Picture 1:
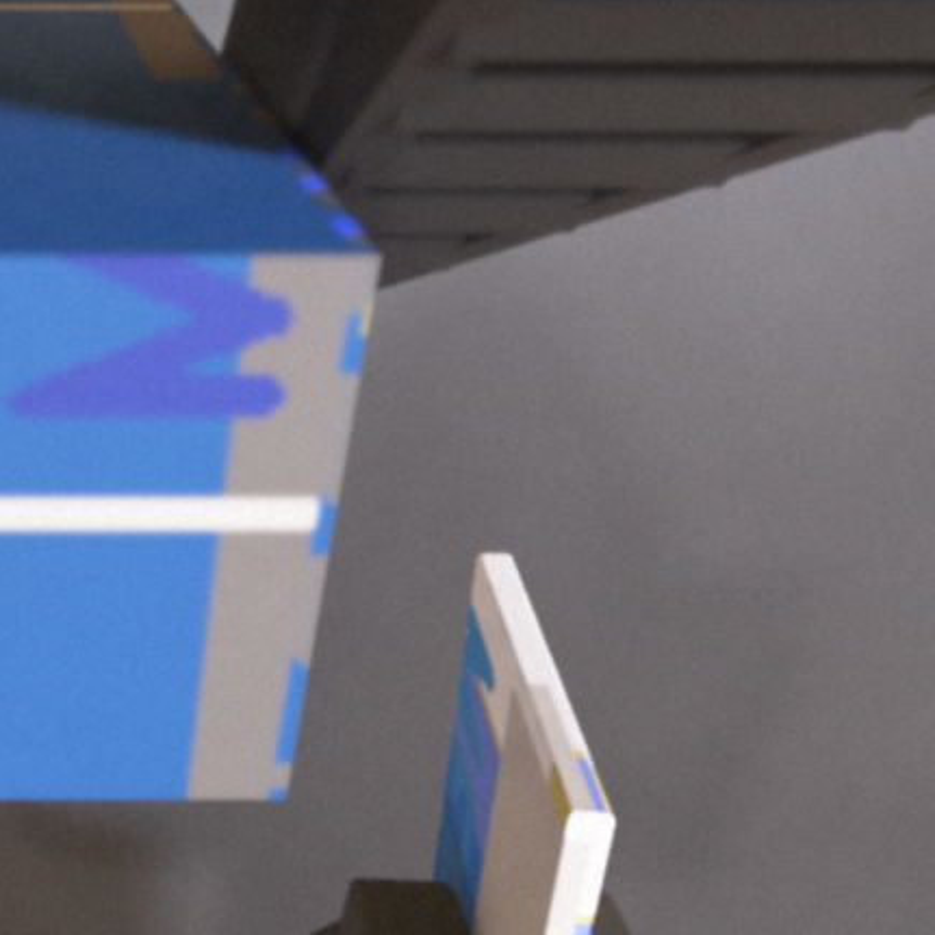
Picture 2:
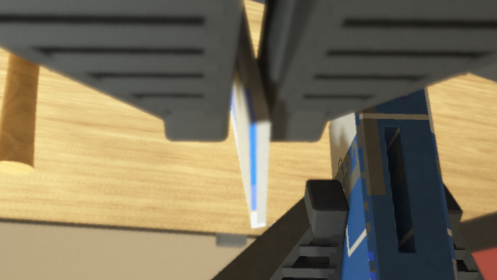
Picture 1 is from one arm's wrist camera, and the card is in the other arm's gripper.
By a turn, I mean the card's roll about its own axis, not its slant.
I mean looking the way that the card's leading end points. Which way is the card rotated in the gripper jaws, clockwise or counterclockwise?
Counterclockwise

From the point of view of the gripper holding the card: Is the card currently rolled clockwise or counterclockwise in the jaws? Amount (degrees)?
Counterclockwise, 8 degrees

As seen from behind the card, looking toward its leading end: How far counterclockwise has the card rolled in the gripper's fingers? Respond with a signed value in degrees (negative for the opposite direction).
8

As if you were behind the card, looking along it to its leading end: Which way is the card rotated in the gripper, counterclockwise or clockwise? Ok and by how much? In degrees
Counterclockwise, 8 degrees
